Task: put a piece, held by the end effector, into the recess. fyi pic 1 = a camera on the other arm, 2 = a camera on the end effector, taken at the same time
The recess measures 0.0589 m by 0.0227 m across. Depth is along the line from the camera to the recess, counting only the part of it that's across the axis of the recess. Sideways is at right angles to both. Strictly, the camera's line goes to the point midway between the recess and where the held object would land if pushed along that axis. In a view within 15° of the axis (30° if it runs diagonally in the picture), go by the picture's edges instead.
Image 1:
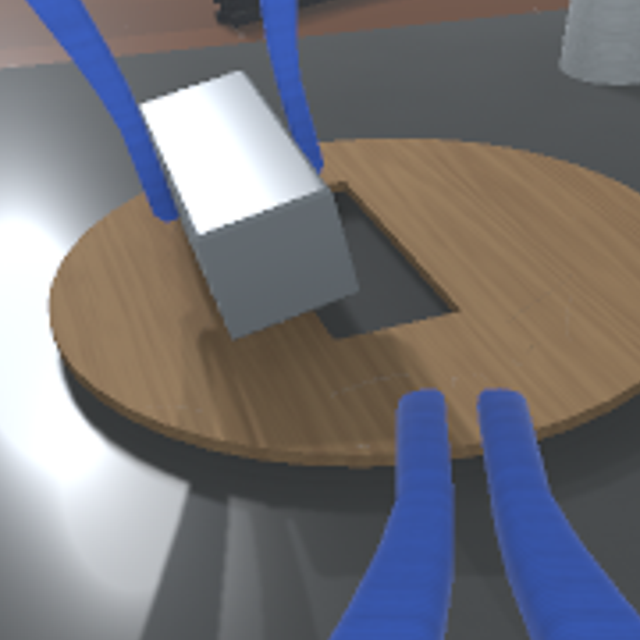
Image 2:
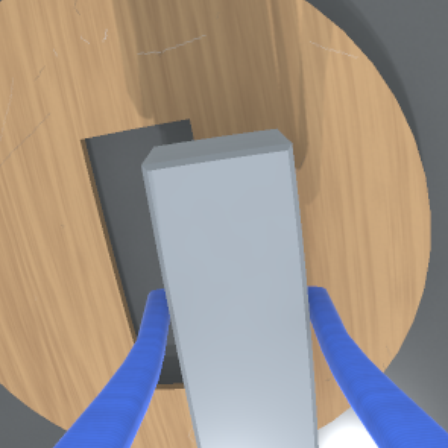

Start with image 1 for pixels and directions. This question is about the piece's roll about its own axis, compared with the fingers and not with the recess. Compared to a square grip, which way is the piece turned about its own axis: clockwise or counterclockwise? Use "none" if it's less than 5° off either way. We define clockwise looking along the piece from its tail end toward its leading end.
counterclockwise
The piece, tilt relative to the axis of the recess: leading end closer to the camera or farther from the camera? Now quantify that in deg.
4.1° farther
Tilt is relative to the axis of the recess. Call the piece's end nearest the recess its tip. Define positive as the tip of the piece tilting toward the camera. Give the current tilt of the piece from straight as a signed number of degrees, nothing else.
-4.1
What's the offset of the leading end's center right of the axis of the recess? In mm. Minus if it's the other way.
-15
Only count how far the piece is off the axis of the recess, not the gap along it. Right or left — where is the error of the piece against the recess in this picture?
Left
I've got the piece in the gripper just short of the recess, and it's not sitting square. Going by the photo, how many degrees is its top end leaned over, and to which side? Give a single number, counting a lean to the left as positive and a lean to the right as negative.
10.8°
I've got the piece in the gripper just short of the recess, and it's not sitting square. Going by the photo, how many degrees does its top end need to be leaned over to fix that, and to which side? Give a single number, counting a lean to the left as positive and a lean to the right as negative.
-10.8°
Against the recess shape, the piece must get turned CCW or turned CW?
CCW
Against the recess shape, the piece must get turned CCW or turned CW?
CCW
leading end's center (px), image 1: (254,239)
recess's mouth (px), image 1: (340,250)
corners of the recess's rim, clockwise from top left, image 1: (239,200), (344,181), (462,310), (334,340)
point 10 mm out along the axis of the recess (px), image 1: (337,201)
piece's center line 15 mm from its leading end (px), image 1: (230,167)
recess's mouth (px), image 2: (165,270)
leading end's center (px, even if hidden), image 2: (237,286)
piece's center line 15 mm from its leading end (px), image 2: (241,321)
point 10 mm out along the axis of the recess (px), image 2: (151,292)
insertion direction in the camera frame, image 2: [0.20, -0.38, 0.90]
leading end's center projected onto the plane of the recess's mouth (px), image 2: (240,278)
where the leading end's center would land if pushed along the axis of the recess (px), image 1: (256,259)
